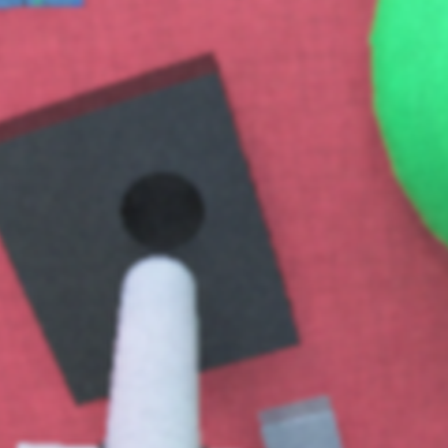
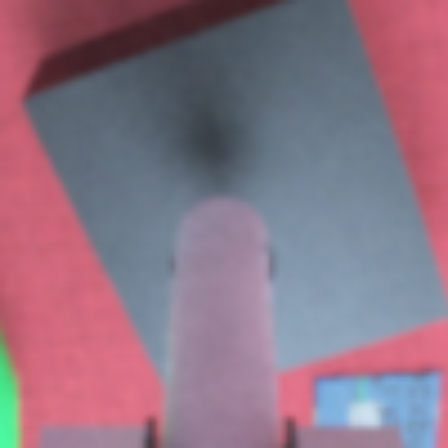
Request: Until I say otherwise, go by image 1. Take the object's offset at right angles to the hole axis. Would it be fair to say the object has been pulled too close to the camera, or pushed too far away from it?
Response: pushed
